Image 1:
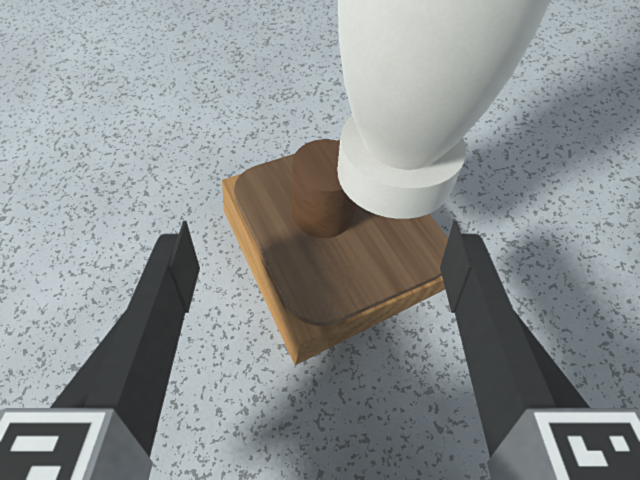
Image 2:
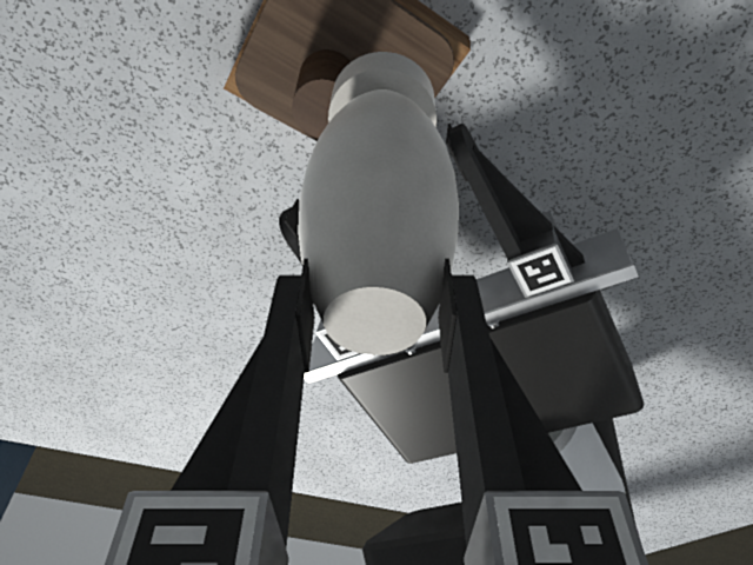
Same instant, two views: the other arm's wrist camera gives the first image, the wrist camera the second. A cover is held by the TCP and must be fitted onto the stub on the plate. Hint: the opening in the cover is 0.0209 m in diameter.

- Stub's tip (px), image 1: (327, 163)
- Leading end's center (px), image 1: (395, 173)
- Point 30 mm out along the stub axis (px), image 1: (337, 66)
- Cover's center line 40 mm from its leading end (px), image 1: (431, 24)
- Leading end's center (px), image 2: (383, 103)
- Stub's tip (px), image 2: (323, 110)
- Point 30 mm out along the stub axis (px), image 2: (316, 164)
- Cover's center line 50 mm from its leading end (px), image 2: (379, 205)
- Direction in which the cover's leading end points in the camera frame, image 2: [0.03, -0.70, 0.71]
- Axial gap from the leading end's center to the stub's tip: 3.3 mm
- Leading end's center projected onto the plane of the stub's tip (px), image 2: (382, 97)
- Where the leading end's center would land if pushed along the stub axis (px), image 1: (392, 182)
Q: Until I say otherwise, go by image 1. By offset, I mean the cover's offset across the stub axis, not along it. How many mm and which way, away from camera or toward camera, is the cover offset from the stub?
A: 2.5 mm toward the camera.
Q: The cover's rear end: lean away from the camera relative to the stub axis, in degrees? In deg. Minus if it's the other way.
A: 1
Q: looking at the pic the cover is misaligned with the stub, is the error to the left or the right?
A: to the right
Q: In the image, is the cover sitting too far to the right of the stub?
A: Yes
